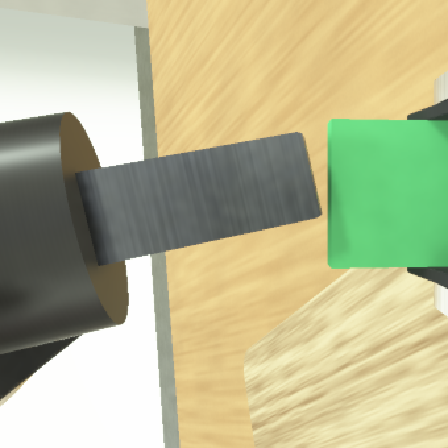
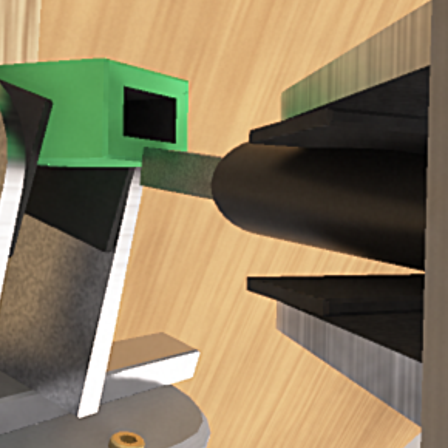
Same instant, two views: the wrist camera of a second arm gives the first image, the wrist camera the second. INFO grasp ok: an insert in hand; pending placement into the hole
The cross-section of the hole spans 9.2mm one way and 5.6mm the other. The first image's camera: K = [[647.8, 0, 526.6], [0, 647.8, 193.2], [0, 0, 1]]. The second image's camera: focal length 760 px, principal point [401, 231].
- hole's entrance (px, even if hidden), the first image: [335, 193]
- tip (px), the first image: [312, 175]
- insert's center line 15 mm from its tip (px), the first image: [138, 210]
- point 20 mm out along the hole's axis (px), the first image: [126, 193]
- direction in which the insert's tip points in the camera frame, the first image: [0.94, -0.22, 0.27]
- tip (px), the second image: [168, 168]
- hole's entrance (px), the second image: [151, 116]
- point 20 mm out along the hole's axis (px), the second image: [301, 111]
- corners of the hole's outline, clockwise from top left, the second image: [123, 85], [176, 98], [176, 144], [122, 136]
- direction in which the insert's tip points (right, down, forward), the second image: [-0.82, -0.16, 0.56]
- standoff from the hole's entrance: 1.2 mm
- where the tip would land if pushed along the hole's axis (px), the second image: [160, 168]
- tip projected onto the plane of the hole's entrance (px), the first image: [326, 175]
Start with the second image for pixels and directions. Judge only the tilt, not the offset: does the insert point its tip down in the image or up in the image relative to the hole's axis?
up
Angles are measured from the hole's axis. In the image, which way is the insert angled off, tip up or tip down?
Tip up
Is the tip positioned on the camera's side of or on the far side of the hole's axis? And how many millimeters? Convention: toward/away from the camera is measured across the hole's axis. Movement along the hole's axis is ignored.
1.1 mm to the far side
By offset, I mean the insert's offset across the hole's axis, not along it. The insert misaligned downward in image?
Yes
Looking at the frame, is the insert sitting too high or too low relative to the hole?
Too low
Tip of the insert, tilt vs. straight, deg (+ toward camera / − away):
-13°
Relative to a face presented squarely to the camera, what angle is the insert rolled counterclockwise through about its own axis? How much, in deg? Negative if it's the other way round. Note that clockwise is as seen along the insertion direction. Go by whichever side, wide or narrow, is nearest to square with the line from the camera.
3
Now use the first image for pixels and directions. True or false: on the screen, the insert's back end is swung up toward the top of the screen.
False
